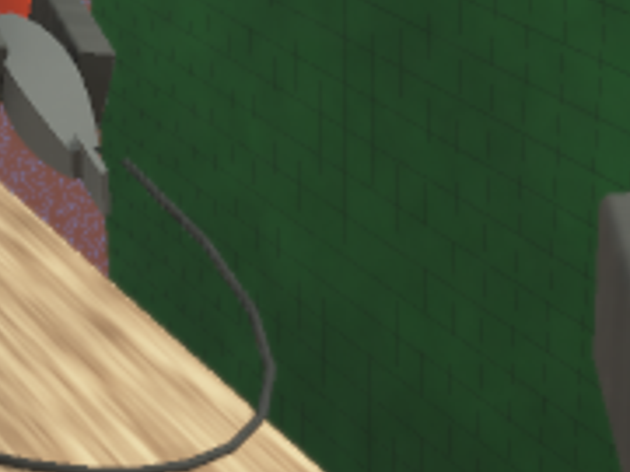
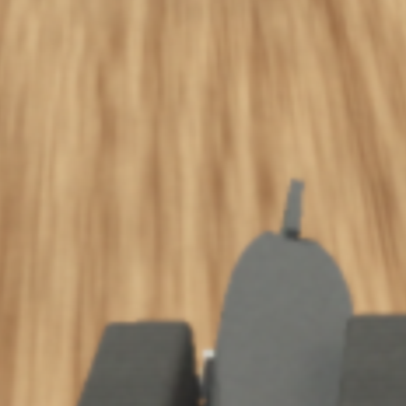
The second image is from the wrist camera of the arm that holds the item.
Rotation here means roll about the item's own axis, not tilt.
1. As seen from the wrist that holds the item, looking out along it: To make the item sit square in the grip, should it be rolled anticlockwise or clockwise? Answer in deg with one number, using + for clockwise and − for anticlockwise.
-15
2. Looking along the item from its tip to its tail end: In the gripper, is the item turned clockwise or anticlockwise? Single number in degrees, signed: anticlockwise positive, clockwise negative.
+15
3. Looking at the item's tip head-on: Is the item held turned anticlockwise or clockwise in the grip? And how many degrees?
anticlockwise, 15 degrees
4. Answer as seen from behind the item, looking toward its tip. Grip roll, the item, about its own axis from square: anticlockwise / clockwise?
clockwise
